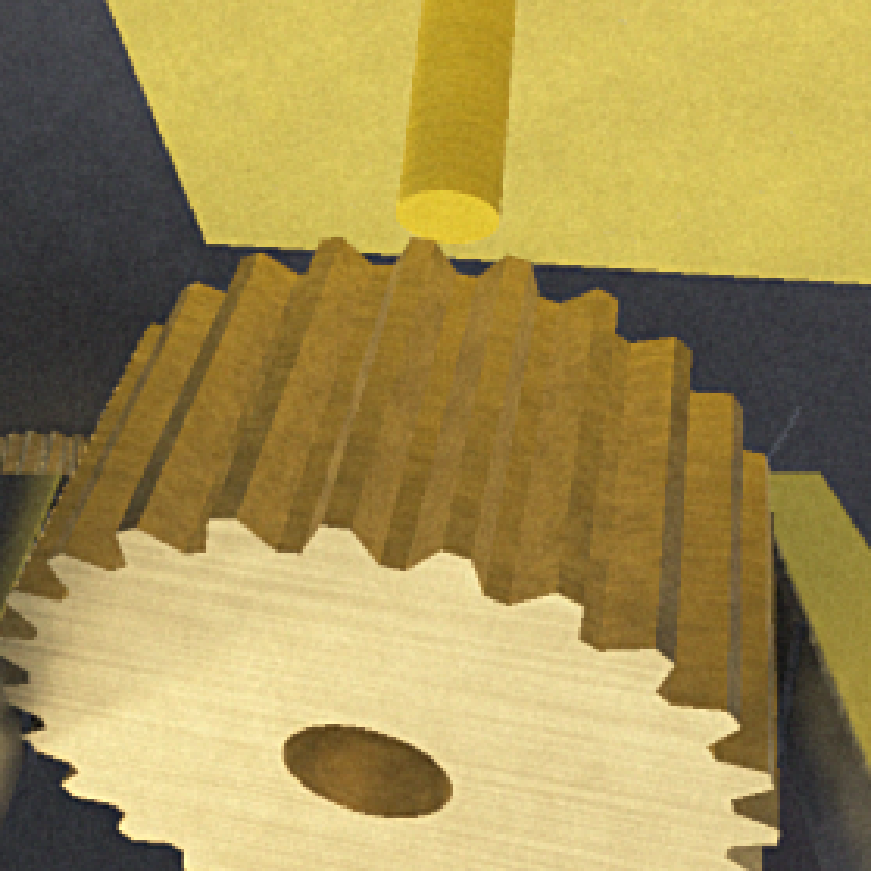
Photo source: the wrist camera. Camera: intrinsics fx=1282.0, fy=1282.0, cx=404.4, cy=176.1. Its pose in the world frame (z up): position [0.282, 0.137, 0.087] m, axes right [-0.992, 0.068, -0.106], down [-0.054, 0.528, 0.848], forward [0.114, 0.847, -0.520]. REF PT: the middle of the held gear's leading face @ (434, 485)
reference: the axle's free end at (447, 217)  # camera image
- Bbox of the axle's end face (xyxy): [395, 190, 499, 243]
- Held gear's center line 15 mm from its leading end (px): (386, 688)
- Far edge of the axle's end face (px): (445, 242)
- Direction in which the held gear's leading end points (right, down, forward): [0.21, -0.61, 0.77]
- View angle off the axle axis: 60°
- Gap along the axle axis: 24.6 mm
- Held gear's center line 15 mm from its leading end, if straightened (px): (411, 722)
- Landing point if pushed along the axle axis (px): (464, 176)
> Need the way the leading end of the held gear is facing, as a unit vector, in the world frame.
[-0.09, 0.34, -0.94]
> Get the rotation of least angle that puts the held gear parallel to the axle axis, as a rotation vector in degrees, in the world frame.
[-20, -5, 0]
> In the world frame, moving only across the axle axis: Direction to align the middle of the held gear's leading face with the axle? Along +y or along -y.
+y
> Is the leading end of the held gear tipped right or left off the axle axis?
Right
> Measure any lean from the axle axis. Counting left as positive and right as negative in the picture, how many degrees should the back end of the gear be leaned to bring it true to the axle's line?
-7°
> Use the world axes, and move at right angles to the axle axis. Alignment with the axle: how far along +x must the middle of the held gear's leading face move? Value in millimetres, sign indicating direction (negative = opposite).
1.6
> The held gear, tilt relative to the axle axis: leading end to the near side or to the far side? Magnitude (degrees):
20° to the far side
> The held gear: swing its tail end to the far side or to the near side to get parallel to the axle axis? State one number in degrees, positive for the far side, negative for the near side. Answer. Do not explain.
20
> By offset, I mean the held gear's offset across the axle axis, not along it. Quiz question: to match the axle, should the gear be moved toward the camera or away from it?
Away from it
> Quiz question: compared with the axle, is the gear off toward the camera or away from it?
Toward it
